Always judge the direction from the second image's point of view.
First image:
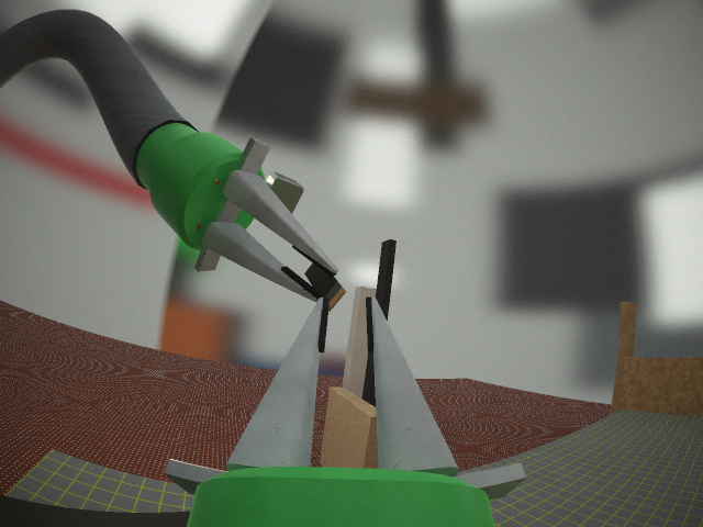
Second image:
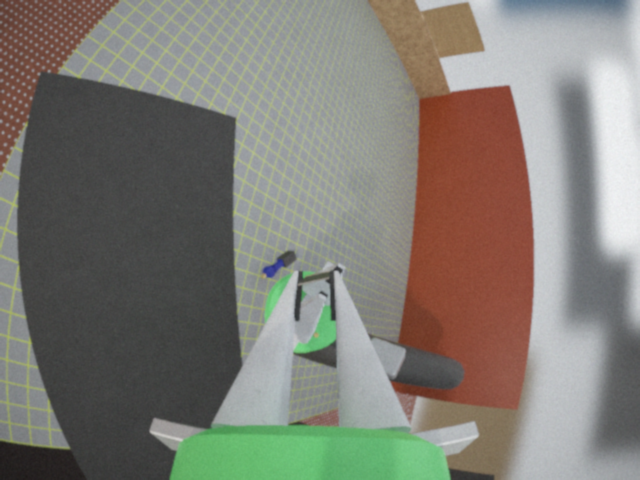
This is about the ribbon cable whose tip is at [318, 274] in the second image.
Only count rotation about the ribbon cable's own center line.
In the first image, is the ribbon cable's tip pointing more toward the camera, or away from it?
Toward
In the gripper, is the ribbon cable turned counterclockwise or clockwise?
Counterclockwise
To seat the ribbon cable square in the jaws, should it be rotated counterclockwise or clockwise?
Clockwise
